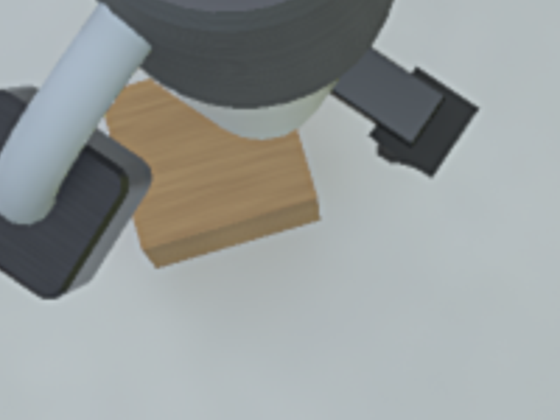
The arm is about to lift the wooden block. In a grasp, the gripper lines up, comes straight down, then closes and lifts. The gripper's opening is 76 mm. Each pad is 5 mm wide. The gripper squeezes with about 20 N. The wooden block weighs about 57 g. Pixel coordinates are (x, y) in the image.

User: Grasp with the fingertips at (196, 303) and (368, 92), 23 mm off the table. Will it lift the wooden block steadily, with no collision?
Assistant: No.
